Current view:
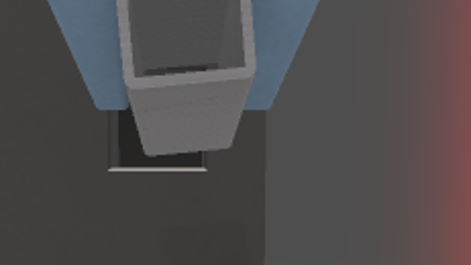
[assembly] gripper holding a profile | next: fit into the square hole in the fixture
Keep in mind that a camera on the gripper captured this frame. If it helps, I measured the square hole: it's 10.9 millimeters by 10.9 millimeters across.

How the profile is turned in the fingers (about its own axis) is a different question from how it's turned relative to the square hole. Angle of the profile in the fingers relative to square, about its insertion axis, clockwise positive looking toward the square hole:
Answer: -5°
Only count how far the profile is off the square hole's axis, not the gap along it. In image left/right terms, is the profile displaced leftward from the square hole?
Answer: No
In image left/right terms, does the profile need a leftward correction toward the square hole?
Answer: Yes
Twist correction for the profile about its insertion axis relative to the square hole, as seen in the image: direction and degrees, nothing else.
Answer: clockwise 5°
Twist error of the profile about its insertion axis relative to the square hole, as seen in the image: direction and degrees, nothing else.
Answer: counterclockwise 5°
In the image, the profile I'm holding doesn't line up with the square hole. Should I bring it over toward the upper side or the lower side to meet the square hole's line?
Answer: lower
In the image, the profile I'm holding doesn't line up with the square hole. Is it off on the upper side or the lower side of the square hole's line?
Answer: upper
